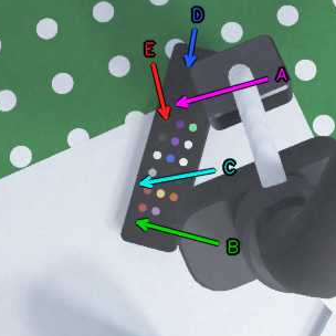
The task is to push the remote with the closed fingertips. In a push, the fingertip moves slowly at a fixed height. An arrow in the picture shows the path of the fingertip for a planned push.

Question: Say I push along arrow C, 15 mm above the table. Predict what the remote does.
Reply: It slides, and turns clockwise by about 25° (seen from above).
